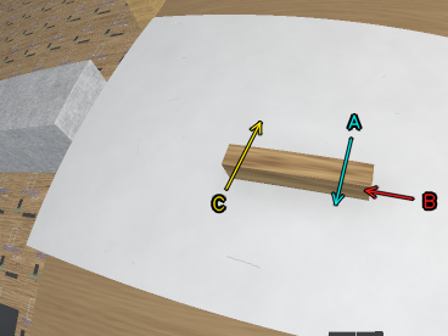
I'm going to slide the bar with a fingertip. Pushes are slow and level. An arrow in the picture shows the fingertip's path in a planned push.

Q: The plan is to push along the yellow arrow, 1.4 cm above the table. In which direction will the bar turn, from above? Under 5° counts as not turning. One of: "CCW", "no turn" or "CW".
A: CW
